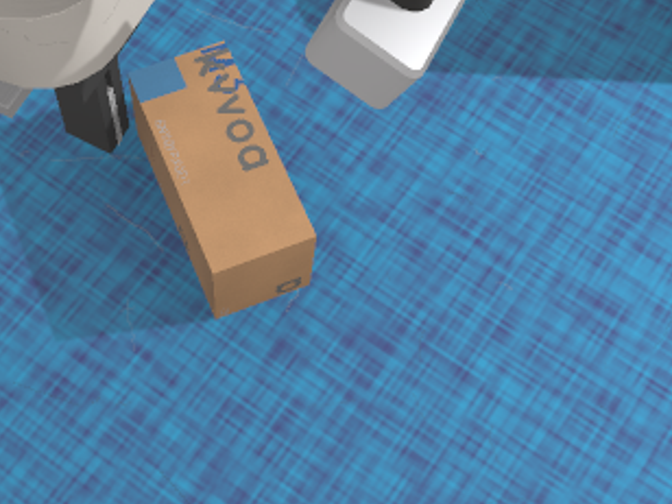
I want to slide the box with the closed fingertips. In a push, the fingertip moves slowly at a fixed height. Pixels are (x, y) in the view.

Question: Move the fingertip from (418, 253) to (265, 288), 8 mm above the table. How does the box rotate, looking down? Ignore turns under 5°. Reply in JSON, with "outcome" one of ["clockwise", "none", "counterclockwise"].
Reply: {"outcome": "clockwise"}
